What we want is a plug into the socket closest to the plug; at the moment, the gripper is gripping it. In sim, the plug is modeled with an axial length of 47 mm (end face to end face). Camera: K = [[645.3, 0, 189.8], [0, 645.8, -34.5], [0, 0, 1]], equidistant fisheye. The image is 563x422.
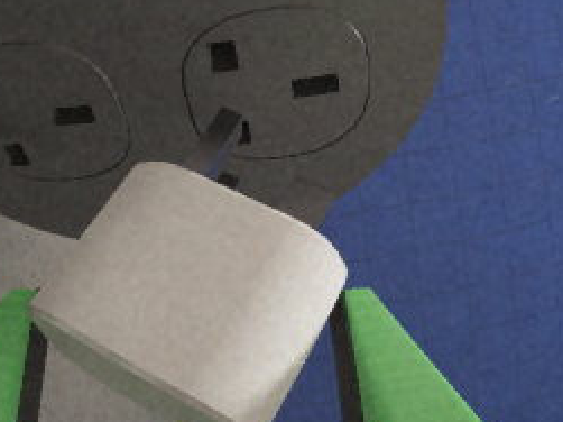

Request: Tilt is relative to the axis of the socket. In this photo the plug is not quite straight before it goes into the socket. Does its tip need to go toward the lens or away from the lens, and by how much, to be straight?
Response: Away from the lens, 3°

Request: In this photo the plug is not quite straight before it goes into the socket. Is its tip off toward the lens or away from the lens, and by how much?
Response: Toward the lens, 3°

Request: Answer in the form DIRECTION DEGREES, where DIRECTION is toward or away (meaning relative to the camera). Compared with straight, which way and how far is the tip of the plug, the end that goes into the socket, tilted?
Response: toward 3

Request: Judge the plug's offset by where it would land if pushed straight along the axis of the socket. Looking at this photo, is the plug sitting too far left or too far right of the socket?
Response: It's sitting too far left.

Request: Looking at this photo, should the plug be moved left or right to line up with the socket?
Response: It should be moved right.

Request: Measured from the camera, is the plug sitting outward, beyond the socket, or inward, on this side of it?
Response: Outward

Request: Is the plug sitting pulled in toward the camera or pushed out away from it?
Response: Pushed out away from the camera, 4.3 mm.

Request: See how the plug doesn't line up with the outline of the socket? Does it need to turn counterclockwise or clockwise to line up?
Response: counterclockwise

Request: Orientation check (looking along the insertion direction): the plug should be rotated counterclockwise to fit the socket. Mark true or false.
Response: True

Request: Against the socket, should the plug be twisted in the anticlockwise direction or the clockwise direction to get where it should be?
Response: anticlockwise

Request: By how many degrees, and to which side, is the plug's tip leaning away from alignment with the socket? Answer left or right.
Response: 31 degrees, right
